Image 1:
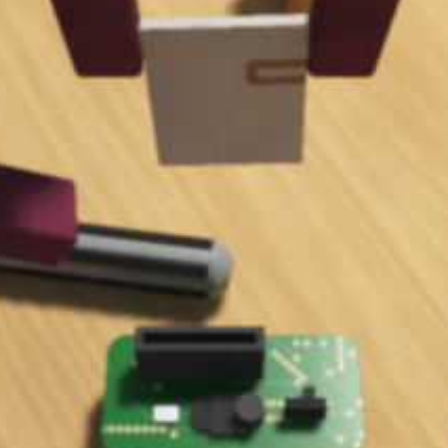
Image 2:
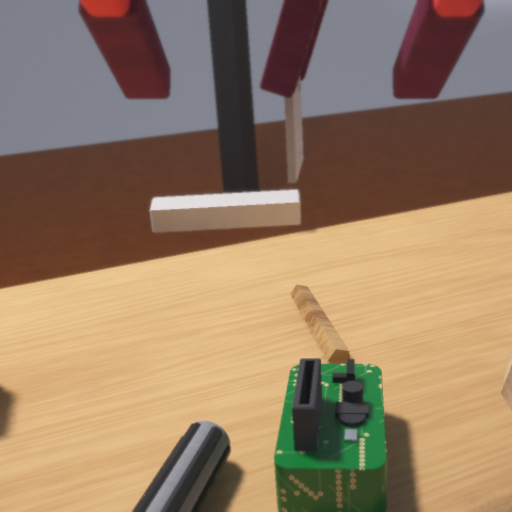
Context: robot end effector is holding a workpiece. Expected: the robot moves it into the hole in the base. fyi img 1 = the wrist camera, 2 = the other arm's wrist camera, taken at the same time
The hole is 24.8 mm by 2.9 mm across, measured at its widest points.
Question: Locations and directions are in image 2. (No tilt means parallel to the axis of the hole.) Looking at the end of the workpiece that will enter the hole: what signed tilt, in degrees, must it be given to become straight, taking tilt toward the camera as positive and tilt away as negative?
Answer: 2°
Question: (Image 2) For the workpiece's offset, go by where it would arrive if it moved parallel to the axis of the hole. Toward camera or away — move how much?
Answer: 6.4 mm toward the camera.
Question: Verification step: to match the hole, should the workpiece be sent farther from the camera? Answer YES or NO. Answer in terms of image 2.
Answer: NO
